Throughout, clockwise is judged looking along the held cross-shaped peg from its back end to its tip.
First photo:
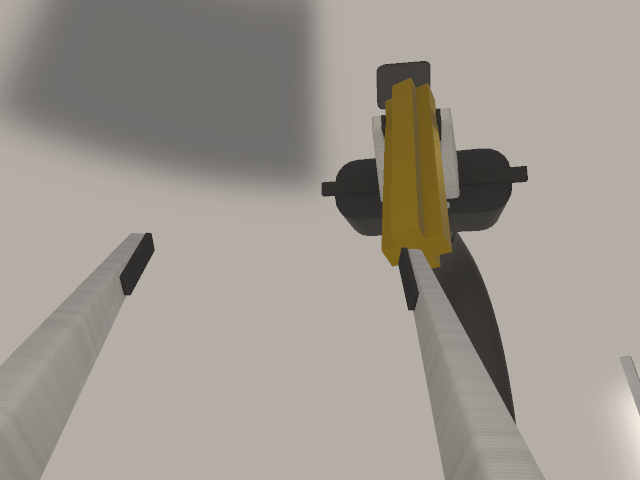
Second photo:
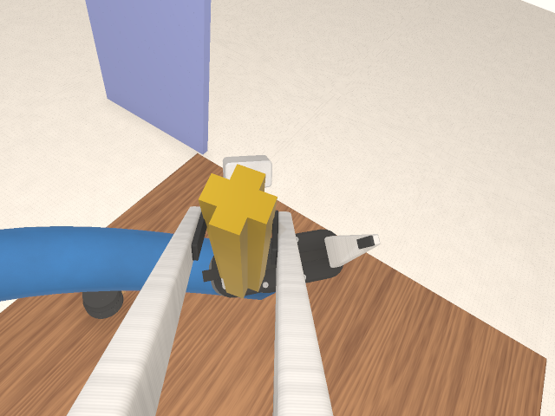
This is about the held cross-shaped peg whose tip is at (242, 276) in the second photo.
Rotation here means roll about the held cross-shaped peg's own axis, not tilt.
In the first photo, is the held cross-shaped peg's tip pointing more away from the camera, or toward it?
toward
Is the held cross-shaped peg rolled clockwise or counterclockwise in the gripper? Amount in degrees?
17.4 degrees clockwise
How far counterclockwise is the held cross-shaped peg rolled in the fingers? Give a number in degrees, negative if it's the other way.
-17.4
